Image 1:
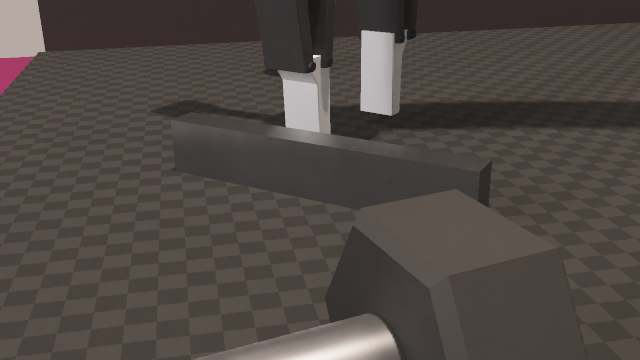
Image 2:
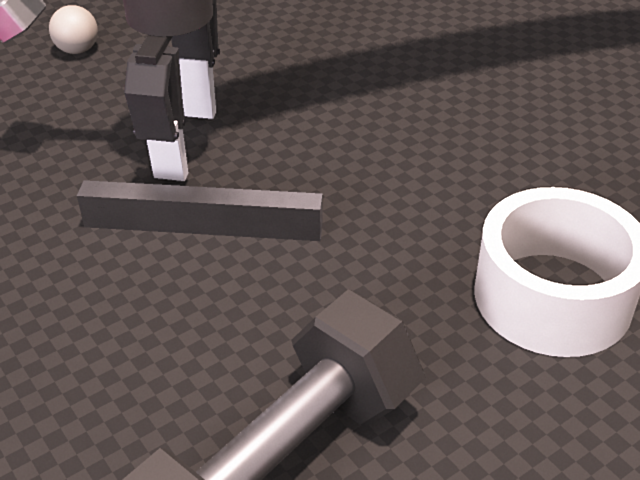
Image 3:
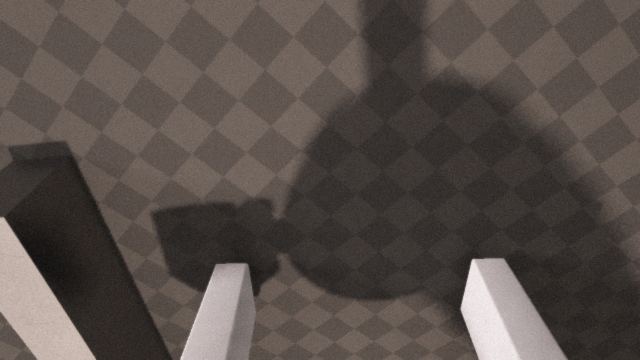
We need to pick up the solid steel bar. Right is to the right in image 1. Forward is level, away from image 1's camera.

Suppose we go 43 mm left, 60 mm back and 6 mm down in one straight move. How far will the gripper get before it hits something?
About 28 mm
